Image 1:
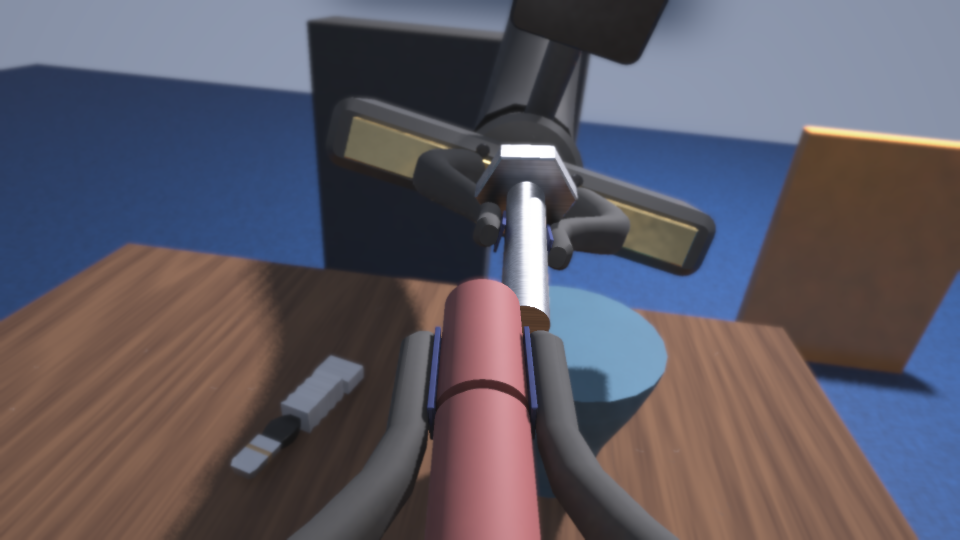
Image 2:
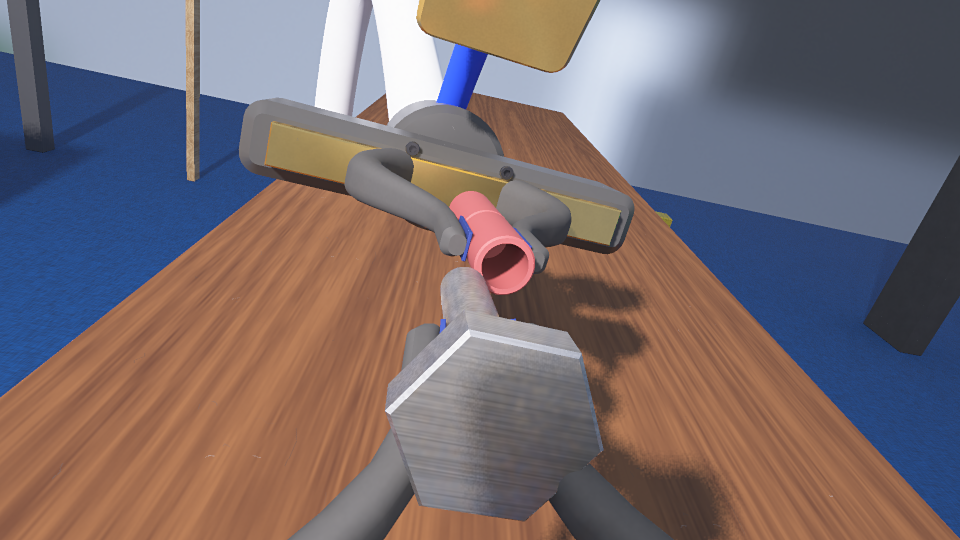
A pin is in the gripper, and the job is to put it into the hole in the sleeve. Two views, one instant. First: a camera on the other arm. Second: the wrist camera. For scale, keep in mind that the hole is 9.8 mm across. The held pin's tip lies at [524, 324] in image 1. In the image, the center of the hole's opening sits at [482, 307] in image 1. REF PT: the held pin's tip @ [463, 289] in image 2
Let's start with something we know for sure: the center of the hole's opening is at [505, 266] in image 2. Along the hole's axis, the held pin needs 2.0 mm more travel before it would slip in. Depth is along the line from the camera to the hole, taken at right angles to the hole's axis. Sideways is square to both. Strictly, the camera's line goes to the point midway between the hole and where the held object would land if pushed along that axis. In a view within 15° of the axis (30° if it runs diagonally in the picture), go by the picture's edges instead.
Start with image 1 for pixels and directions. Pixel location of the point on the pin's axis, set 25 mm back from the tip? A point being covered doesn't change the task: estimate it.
[525, 243]
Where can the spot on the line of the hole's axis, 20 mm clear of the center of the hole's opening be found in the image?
[482, 242]
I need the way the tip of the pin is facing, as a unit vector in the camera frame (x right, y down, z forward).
[-0.06, 0.61, -0.79]
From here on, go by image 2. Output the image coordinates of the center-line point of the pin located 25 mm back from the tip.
[476, 339]
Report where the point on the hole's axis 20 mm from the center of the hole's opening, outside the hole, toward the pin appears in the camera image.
[529, 304]
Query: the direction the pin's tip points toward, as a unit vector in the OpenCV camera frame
[-0.12, -0.26, 0.96]
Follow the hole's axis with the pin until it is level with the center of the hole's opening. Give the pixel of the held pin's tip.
[462, 285]
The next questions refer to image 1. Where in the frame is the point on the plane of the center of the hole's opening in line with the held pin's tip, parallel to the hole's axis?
[525, 332]
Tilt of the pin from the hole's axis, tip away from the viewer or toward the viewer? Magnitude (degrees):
2 degrees away
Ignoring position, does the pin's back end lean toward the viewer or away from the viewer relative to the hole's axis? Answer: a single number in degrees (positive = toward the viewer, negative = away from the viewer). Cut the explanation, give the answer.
+2
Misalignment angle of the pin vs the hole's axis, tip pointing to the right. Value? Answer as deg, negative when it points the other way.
-4
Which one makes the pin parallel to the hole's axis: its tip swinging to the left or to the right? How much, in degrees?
4 degrees right
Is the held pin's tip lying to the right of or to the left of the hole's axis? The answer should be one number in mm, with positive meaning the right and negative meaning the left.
+7.1
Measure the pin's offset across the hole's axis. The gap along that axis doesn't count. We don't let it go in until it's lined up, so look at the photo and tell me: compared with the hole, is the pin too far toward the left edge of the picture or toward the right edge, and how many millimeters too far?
Toward the right edge, 7.1 mm
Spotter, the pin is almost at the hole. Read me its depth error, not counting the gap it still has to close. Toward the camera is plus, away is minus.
-6.2 mm
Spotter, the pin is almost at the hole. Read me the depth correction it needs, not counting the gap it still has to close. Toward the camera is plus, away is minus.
+6.2 mm
